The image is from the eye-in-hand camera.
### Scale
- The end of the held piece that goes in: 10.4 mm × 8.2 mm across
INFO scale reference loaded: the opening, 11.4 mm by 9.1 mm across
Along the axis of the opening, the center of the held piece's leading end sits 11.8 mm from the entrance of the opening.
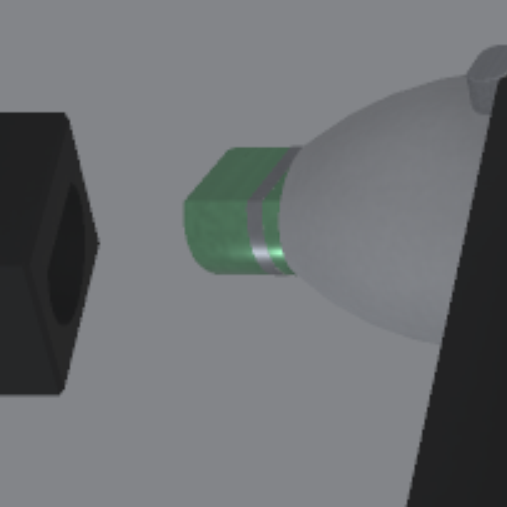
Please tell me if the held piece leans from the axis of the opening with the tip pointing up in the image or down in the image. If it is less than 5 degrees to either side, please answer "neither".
neither
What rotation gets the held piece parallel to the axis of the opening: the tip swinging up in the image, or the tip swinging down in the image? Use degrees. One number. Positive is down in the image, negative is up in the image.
0
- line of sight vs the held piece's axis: 63 degrees
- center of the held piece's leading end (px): (213, 207)
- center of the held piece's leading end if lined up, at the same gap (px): (217, 253)
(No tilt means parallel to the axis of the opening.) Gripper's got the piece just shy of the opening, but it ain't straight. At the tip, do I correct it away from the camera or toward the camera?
Toward
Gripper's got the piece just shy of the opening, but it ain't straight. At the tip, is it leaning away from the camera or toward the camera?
Away
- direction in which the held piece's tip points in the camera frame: [-0.96, 0.03, 0.27]
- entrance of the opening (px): (66, 253)
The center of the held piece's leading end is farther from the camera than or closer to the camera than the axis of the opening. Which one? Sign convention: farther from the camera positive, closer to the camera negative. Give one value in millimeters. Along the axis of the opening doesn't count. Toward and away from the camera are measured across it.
-1.9
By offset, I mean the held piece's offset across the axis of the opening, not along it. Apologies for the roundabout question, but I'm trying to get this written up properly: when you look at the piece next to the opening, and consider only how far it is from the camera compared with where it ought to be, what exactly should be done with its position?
Move it farther from the camera
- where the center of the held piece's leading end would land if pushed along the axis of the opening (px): (62, 206)
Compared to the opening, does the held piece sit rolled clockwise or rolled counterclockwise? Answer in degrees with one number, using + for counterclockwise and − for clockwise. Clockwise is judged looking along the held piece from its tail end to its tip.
-18
